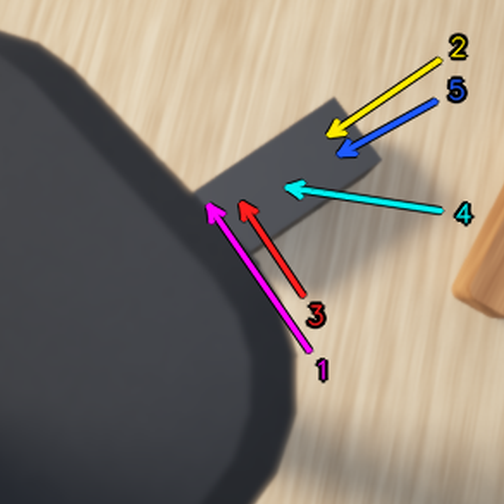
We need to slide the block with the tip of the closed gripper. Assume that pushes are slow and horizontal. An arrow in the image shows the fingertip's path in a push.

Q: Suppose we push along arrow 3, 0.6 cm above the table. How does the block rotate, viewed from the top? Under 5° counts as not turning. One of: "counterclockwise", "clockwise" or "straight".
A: clockwise
